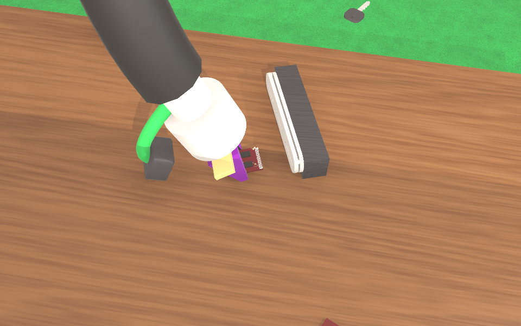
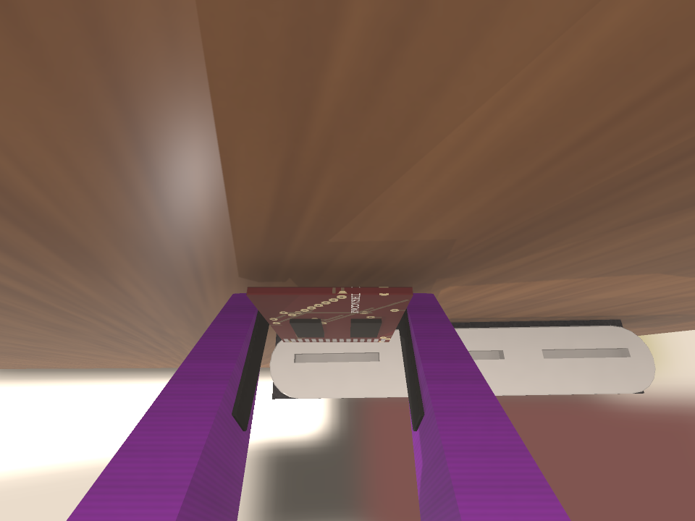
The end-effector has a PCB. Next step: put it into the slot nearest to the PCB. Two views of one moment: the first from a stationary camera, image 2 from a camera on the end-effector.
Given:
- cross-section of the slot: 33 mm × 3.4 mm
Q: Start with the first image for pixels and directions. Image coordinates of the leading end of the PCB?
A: (260,157)
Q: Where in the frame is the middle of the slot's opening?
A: (288,153)
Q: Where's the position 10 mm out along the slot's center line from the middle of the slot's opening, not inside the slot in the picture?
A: (279,154)
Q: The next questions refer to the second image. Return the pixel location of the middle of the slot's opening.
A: (336,357)
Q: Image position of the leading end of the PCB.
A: (336,339)
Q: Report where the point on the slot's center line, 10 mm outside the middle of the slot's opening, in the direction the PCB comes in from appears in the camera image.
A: (335,355)
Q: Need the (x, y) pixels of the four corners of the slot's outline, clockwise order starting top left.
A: (294,353), (379,352), (379,361), (293,362)
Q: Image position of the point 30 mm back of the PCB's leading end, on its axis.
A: (331,306)
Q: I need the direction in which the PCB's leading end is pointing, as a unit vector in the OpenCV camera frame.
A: [0.00, 0.46, 0.89]
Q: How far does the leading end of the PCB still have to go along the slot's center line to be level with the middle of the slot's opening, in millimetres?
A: 31 mm
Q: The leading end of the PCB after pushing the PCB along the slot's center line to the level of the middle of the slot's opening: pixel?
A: (340,348)
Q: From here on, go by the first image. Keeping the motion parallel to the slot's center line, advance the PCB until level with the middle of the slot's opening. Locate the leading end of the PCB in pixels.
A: (288,154)
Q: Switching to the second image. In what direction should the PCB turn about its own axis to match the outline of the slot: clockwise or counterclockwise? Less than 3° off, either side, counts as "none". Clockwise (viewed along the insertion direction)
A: none
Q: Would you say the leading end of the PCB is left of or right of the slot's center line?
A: right
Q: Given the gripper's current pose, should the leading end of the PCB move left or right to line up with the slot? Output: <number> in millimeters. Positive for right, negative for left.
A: -1
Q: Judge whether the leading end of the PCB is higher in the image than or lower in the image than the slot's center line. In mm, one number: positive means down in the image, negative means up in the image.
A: -3
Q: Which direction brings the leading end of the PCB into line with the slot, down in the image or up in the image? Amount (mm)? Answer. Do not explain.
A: down, 3 mm
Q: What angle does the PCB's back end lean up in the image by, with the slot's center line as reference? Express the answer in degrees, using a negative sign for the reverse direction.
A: 7
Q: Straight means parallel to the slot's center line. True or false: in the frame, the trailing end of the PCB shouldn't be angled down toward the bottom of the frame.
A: False
